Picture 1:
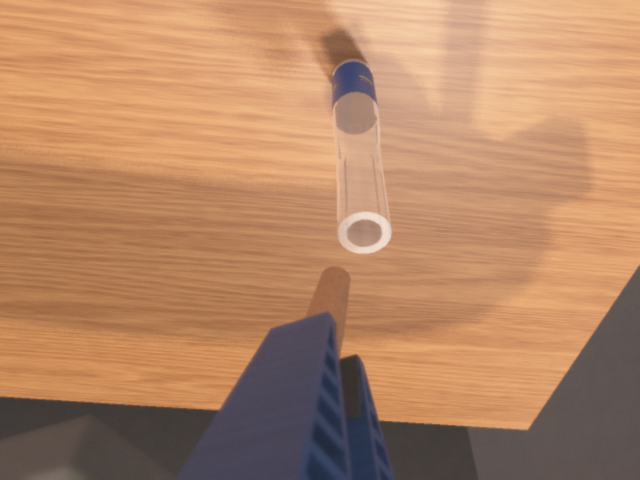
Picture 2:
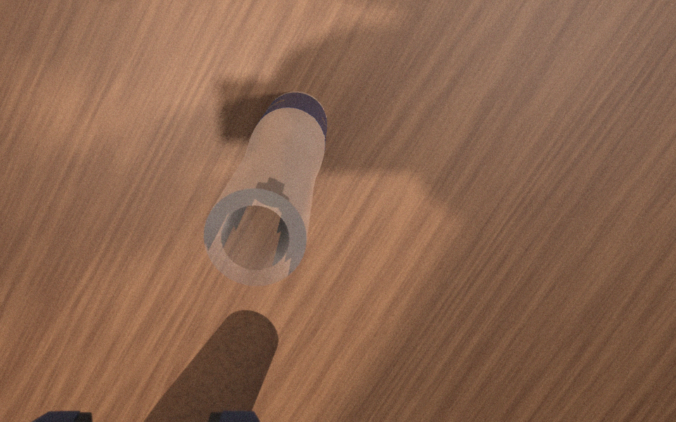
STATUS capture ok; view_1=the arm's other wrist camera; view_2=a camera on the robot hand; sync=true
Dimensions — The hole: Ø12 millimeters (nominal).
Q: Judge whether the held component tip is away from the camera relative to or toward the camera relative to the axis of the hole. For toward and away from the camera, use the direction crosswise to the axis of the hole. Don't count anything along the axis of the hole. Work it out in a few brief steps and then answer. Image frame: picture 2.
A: Picture 2: tip at (249, 336), hole at (255, 238)
Picture 1: tip at (335, 278), hole at (364, 233)
Let g be the gap along the axis, d the offset away from picture 2's camera, and s the offset to the right in picture 2
s ≈ 3.9 mm
In picture 2 it looks 14.9 mm out along the axis: 0.33 g + 0.94 d - 0.04 s = 14.9
In picture 1 it looks 13.5 mm out along the axis: 0.64 g + 0.01 d + 0.77 s = 13.5
Solving: g = 16.2 mm, d = 10.3 mm
So: Away

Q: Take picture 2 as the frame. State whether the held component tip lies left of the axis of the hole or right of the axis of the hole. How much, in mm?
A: Right, 3.9 mm

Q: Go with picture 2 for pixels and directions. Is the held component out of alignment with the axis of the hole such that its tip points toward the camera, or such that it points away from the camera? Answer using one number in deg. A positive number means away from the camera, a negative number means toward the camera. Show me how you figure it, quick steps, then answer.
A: Tip at (249, 336)
20 mm back along its center line: (203, 414)
If it were straight, that would be at (231, 405)
The difference has a component of 17.8 px away from the camera
At about 6.71 px/mm, that's 17.8 / 6.71 = 2.7 mm
Its tail end leans asin(2.7 / 20) = 8° that way, so its tip points toward the camera
So: -8

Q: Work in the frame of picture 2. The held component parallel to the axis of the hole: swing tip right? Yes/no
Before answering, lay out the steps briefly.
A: Tip at (249, 336)
20 mm back along its center line: (203, 414)
If it were straight, that would be at (231, 405)
The difference has a component of 23.8 px left
At about 7.67 px/mm, that's 23.8 / 7.67 = 3.1 mm
Its tail end leans asin(3.1 / 20) = 9° that way, so its tip points right
So: No
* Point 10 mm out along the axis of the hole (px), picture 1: (365, 253)
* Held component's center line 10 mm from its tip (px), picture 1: (330, 298)
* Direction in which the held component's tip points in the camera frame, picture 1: [0.17, -0.53, 0.83]
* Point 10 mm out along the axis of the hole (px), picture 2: (248, 257)
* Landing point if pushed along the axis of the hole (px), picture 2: (260, 295)
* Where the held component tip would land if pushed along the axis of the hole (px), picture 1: (335, 244)
